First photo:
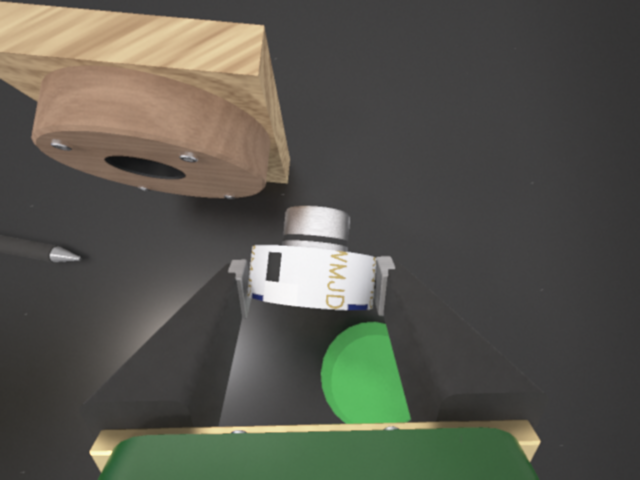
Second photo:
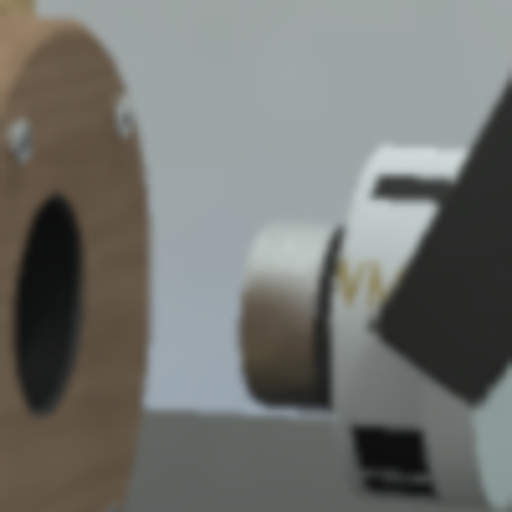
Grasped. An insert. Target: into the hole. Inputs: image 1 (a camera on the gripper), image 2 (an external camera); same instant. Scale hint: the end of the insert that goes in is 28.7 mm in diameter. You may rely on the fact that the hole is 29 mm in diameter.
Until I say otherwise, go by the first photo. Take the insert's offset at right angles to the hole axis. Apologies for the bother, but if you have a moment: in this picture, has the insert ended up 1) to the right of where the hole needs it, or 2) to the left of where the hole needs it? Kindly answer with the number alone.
1
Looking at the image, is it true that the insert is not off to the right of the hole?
No
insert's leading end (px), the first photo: [318, 212]
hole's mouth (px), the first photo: [147, 168]
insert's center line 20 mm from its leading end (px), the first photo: [313, 257]
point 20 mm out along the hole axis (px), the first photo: [140, 215]
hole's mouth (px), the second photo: [50, 305]
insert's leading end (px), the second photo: [263, 314]
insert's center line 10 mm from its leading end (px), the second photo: [326, 318]
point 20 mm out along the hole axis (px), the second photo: [190, 315]
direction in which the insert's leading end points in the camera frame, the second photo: [-0.94, -0.05, 0.33]
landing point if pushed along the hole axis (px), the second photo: [200, 309]
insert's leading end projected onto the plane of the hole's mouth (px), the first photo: [320, 190]
